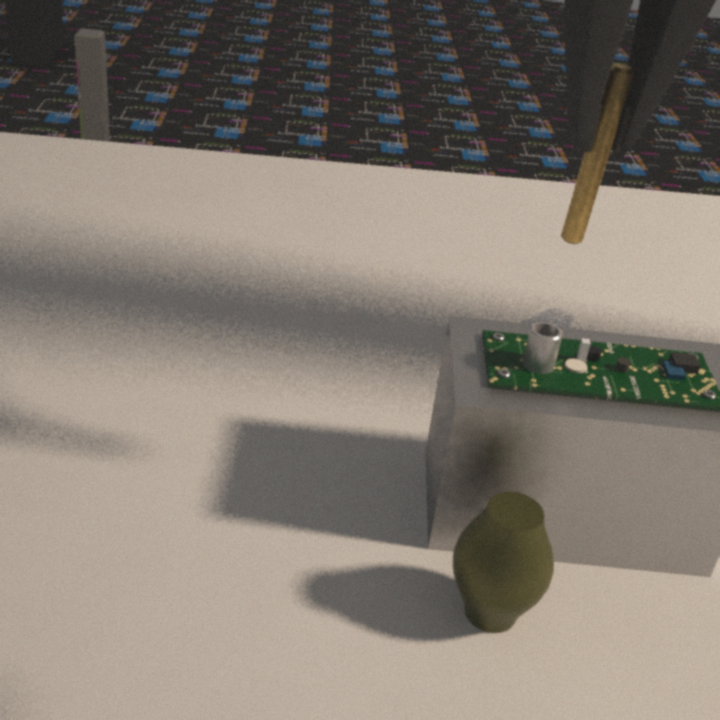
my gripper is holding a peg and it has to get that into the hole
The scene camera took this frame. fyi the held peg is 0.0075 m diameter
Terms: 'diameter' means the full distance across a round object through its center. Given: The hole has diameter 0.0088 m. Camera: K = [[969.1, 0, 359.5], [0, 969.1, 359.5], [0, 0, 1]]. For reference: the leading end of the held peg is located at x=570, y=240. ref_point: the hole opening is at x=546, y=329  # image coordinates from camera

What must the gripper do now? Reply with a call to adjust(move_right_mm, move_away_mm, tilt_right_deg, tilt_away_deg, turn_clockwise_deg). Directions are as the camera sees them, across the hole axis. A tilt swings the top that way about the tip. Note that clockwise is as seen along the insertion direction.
adjust(-0.9, -0.3, -3, -1, 0)
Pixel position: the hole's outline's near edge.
x=545, y=336
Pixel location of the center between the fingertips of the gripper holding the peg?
x=599, y=149
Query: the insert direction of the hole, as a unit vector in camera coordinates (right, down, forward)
[-0.10, 0.83, 0.55]
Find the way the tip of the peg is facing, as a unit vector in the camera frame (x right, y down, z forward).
[-0.15, 0.83, 0.54]
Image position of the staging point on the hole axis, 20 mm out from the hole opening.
x=558, y=280
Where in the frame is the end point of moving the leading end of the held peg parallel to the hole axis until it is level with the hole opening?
x=549, y=330
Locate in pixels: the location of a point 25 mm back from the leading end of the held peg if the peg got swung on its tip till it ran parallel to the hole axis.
x=588, y=170
